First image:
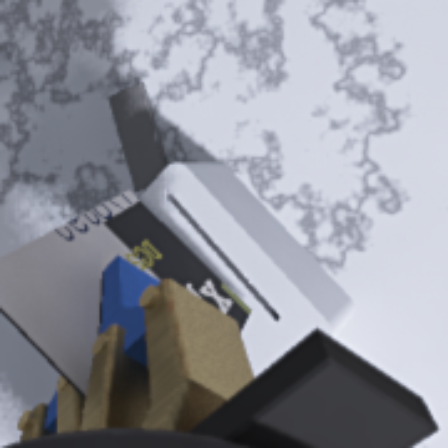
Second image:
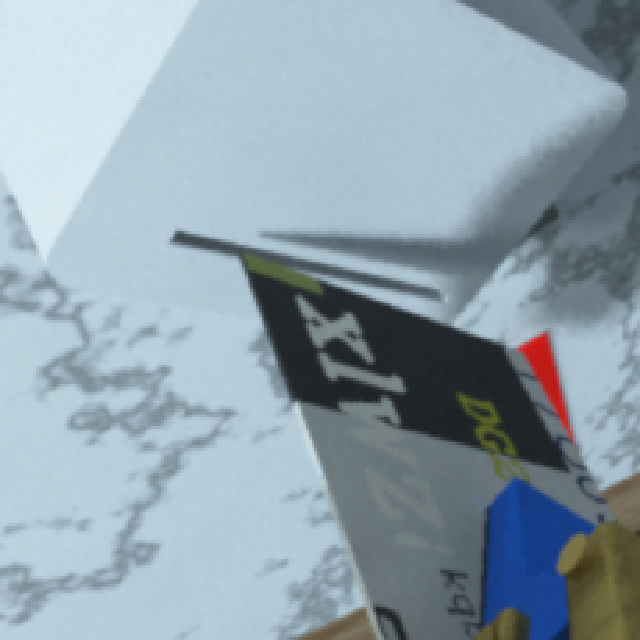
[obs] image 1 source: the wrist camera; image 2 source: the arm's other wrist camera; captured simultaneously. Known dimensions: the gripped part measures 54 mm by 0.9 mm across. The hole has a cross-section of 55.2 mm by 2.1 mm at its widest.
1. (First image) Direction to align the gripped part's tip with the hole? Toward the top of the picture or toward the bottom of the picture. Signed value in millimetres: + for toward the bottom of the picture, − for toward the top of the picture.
4.0
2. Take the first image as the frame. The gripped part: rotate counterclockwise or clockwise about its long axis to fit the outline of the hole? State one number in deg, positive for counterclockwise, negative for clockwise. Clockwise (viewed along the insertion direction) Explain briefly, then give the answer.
Across its leading end, its midline runs from (131, 193) to (248, 308)
Matched to the hole, that would run from (131, 193) to (248, 308)
So it's rolled about 0°
So: 0
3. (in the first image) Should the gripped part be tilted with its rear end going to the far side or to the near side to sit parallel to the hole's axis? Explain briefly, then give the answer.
Leading end at (189, 250)
50 mm back along its center line: (132, 307)
If it were straight, that would be at (106, 275)
The difference has a component of 12.4 px to the near side
At about 3.46 px/mm, that's 12.4 / 3.46 = 3.6 mm
Its rear end leans asin(3.6 / 50) = 4° that way, so its leading end points to the far side
So: Far side
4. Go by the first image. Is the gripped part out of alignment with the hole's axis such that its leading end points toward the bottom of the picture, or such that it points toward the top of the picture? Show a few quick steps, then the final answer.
Leading end at (189, 250)
50 mm back along its center line: (132, 307)
If it were straight, that would be at (106, 275)
The difference has a component of 38.7 px toward the bottom of the picture
At about 4.11 px/mm, that's 38.7 / 4.11 = 9.4 mm
Its rear end leans asin(9.4 / 50) = 11° that way, so its leading end points toward the top of the picture
So: Up
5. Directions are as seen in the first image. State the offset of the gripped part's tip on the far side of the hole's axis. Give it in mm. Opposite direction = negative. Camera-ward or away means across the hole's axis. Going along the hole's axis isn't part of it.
5.2
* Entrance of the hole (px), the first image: (219, 253)
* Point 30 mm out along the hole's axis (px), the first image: (180, 266)
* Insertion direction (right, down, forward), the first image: [0.50, -0.09, 0.86]
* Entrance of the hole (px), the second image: (327, 271)
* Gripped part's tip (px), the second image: (394, 308)
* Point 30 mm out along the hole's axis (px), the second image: (416, 414)
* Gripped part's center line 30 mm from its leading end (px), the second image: (460, 448)
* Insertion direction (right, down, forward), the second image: [-0.50, -0.74, 0.46]
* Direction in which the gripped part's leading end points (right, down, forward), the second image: [-0.37, -0.70, 0.61]
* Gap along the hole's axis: 10.1 mm
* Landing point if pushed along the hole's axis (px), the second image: (365, 263)
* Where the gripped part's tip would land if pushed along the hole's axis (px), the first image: (201, 246)
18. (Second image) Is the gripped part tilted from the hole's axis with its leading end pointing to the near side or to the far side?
Far side
